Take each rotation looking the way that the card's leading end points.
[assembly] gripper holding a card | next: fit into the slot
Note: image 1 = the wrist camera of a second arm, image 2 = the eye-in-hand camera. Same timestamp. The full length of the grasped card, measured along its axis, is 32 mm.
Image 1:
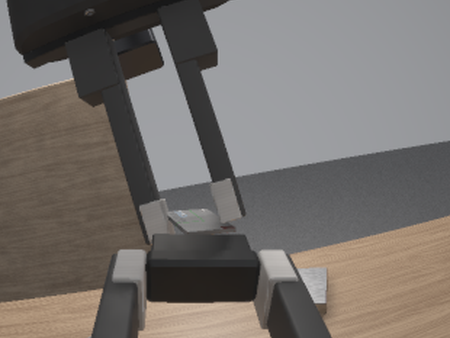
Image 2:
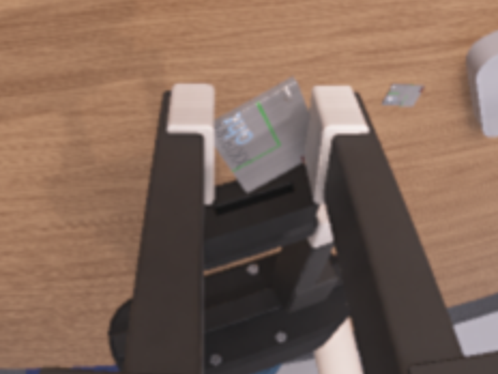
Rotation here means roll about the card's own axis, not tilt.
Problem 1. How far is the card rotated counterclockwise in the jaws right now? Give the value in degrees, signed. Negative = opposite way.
22

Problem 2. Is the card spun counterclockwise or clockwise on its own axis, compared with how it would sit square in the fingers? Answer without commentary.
Counterclockwise

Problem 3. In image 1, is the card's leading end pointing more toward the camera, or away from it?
Toward
